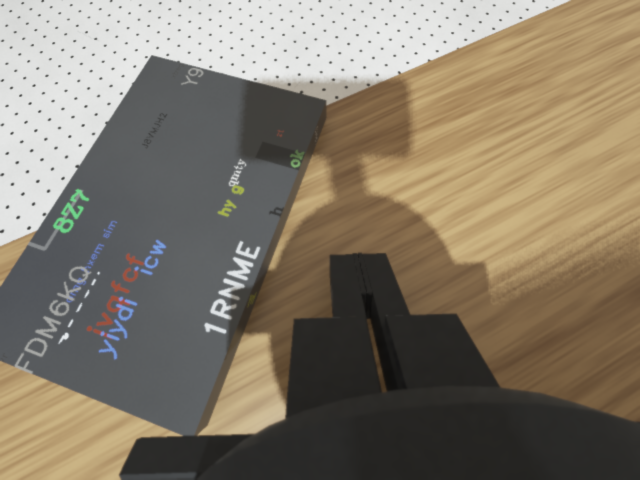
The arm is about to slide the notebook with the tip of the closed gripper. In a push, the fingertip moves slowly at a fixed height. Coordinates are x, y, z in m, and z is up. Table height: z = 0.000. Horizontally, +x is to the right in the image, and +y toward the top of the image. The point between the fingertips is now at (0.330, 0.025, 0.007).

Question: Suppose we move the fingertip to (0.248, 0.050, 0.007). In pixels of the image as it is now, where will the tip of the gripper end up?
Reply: (159, 208)

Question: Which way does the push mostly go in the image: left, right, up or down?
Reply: left

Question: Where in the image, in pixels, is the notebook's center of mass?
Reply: (175, 212)

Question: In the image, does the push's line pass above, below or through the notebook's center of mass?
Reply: Through it

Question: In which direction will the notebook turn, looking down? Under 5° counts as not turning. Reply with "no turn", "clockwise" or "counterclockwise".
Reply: no turn
